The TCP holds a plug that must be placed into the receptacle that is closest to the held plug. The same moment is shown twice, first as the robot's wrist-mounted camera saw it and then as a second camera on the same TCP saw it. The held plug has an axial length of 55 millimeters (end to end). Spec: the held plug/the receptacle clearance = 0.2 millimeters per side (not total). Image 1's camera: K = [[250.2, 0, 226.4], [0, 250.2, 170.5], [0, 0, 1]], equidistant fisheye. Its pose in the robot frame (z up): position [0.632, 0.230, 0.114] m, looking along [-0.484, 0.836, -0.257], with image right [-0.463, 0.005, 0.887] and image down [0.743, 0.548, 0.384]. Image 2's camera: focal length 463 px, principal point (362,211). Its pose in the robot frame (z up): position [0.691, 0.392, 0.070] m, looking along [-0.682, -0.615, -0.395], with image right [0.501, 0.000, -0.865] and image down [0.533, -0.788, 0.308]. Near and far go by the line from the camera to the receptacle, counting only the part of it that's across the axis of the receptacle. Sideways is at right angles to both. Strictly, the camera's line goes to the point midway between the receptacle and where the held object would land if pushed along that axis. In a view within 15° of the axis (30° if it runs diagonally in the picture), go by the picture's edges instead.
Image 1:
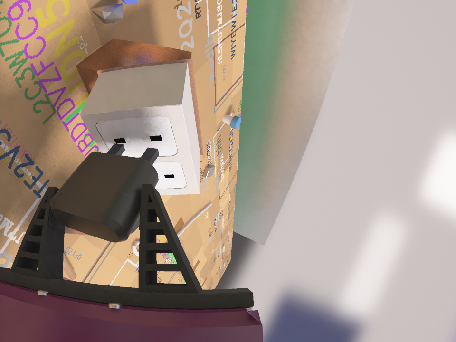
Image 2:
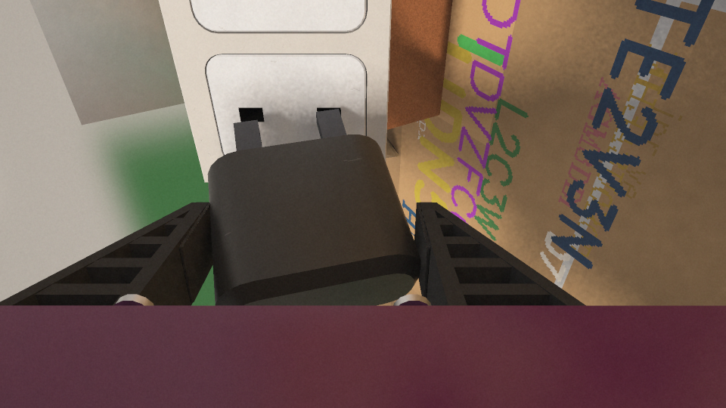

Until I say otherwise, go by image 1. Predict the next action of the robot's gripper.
Swing the plug's rear end 19° right and 9° away from the camera, pivoting on its tip. Move the plug 1.0 mm toward the camera. Then slide it straight in.
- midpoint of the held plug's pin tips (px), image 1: (136,148)
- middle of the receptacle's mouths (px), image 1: (137,139)
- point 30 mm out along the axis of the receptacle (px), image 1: (128,185)
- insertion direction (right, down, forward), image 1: [-0.04, -0.84, 0.55]
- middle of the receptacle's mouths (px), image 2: (290,115)
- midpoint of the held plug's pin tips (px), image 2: (287,120)
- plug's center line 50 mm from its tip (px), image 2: (320,279)
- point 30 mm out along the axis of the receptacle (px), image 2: (274,173)
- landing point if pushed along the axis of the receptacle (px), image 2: (289,111)
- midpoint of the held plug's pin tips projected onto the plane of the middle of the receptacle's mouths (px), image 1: (138,140)
